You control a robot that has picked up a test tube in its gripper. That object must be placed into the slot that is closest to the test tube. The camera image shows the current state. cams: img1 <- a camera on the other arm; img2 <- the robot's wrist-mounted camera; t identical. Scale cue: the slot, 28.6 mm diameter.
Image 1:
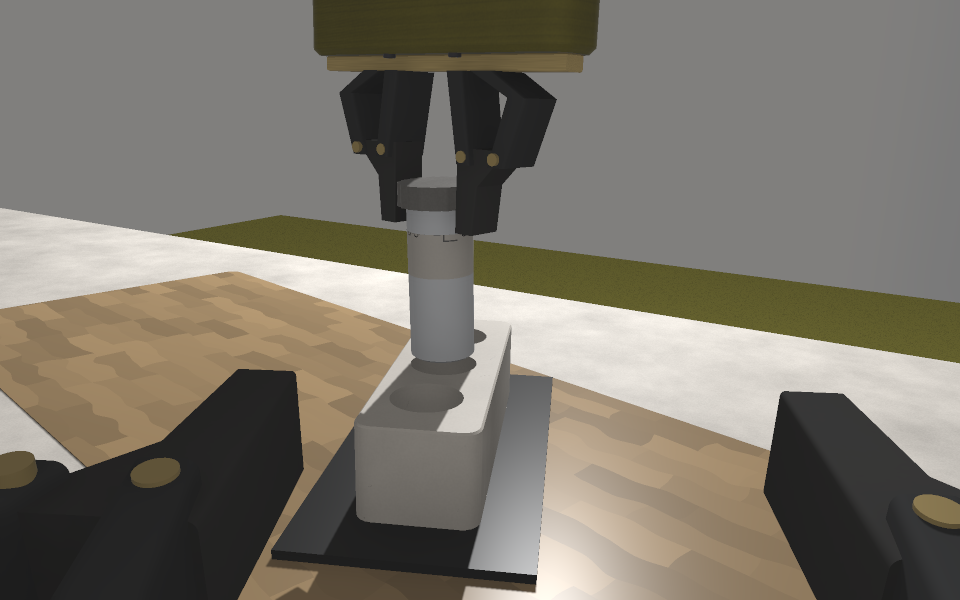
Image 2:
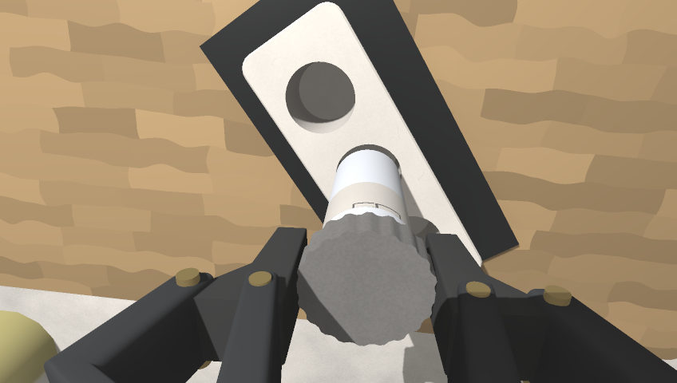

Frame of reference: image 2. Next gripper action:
It's lined up and straight, so guide it straight in.
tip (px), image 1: x=442, y=352
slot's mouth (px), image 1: x=443, y=363
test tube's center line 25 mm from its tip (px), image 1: x=441, y=297
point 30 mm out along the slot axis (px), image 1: x=444, y=296
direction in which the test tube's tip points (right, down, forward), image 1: [0.01, 0.96, 0.28]
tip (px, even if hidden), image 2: x=367, y=179
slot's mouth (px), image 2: x=368, y=176
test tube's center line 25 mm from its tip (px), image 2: x=366, y=205
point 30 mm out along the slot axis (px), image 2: x=369, y=203
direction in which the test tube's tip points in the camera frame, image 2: [0.08, -0.40, 0.91]
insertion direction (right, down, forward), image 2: [0.07, -0.36, 0.93]
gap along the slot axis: 0.005 m
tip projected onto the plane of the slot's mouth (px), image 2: x=367, y=176
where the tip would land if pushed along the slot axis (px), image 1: x=442, y=362

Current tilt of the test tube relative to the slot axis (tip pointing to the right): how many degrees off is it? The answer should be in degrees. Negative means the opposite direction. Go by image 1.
1.8
